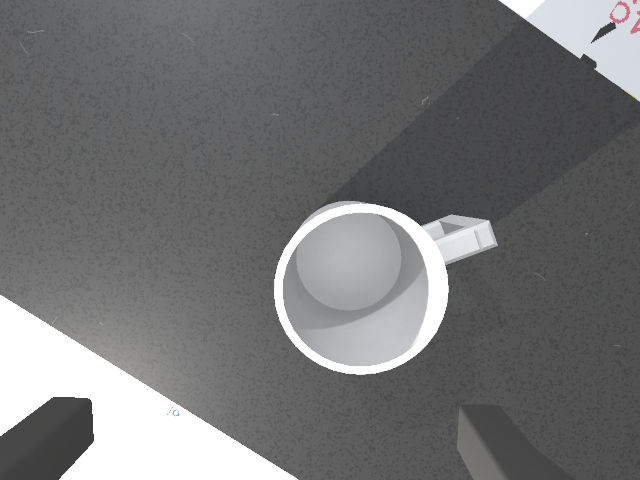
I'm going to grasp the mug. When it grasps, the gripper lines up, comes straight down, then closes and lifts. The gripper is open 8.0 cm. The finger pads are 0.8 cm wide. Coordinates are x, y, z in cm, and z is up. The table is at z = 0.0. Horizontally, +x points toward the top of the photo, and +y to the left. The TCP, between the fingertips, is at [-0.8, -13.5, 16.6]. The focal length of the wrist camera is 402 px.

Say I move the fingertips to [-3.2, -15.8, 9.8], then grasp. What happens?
The fingers miss it, and close on air.

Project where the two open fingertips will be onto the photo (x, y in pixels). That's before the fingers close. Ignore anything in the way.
[255, 383] and [458, 386]

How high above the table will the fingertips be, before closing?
9.8 cm

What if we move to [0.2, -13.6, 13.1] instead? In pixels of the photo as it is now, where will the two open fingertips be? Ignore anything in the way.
[160, 325] and [424, 329]
